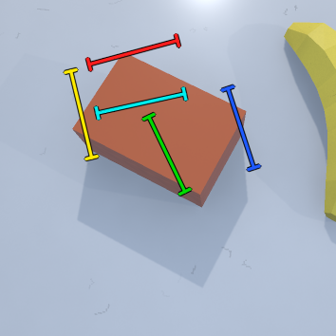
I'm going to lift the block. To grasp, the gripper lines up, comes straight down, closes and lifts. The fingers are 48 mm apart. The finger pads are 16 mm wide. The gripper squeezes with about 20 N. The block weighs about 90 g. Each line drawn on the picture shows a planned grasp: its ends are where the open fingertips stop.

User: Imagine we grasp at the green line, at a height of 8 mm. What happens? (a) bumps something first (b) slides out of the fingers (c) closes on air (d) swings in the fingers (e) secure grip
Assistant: a
